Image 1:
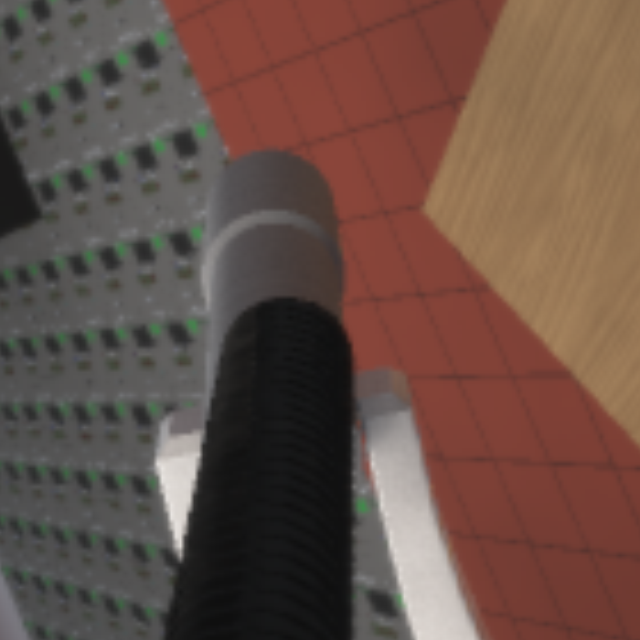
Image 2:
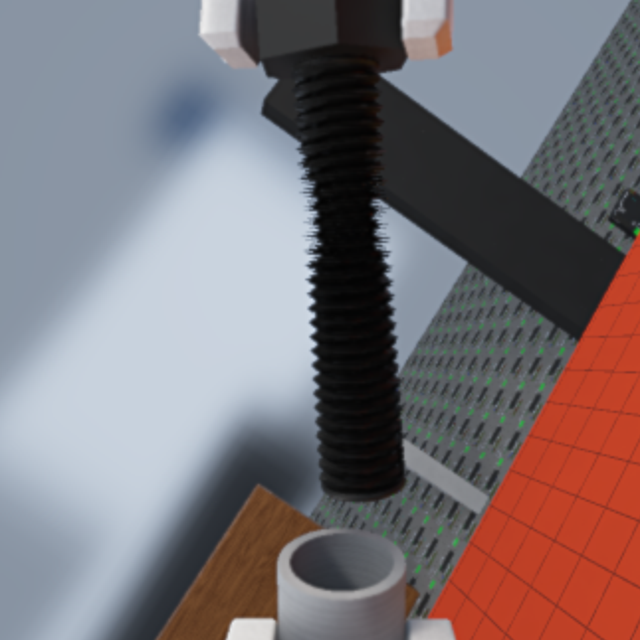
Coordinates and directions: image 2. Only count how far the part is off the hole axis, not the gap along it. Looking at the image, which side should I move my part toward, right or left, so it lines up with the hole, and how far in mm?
Left, 3.6 mm

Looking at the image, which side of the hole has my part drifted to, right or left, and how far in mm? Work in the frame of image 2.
Right, 3.6 mm

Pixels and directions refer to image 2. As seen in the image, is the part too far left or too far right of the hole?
Too far right

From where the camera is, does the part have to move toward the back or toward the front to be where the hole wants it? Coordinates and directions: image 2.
front

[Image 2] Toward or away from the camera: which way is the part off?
Away from the camera

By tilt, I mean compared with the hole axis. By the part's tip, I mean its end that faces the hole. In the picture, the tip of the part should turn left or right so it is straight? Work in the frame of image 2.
left

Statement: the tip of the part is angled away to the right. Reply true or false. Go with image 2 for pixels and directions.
true

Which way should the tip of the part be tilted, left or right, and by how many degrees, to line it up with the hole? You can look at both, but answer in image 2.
Left, 4.0 degrees
